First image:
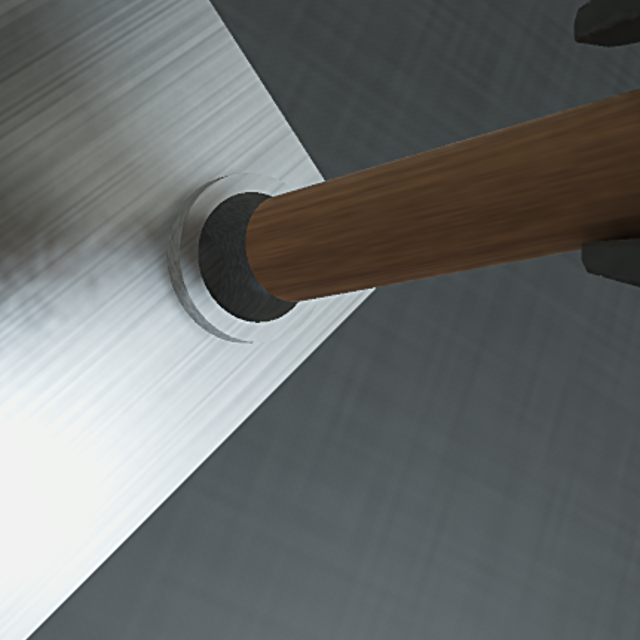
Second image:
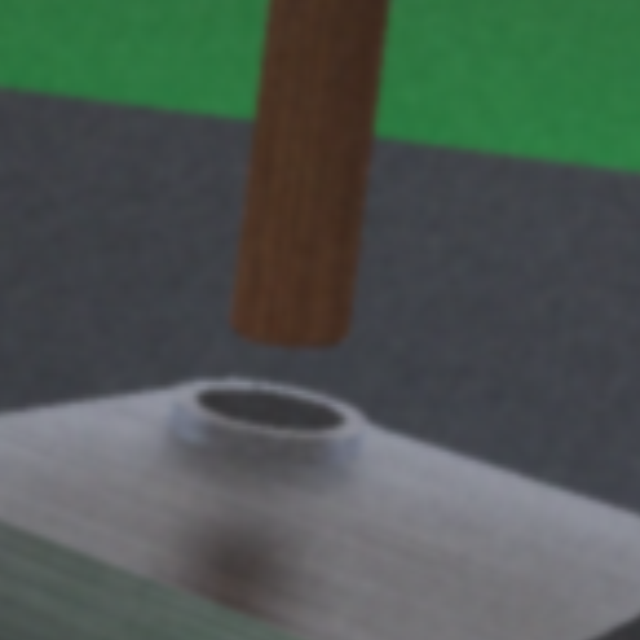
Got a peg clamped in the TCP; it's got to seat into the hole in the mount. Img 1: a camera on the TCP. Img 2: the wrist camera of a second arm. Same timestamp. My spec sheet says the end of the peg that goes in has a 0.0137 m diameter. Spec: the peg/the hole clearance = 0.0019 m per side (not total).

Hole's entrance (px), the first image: x=257, y=257
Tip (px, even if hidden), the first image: x=284, y=249
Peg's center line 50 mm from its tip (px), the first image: x=603, y=173
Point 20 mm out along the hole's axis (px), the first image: x=346, y=242
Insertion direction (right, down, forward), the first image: [-0.69, 0.07, 0.72]
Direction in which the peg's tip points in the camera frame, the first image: [-0.74, 0.12, 0.66]
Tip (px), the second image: x=288, y=340
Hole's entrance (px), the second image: x=271, y=408
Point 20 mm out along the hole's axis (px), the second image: x=305, y=243
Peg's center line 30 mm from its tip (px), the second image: x=319, y=85
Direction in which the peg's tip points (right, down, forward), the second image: [-0.13, 0.99, 0.03]
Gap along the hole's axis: 8.6 mm
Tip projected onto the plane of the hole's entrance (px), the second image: x=273, y=411
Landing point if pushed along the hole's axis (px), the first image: x=248, y=255
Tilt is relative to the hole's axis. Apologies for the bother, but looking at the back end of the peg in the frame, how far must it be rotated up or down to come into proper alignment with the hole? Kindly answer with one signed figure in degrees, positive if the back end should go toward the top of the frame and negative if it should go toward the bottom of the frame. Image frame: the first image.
-2°
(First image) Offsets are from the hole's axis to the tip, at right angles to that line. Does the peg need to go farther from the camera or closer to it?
Farther from the camera, by 1.3 mm.
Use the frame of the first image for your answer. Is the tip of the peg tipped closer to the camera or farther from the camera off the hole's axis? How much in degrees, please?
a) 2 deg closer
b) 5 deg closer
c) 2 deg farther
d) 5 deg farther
b
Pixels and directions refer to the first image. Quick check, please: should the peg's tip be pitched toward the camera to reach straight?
No
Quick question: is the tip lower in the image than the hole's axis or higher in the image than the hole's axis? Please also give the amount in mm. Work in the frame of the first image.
Higher, 0.4 mm
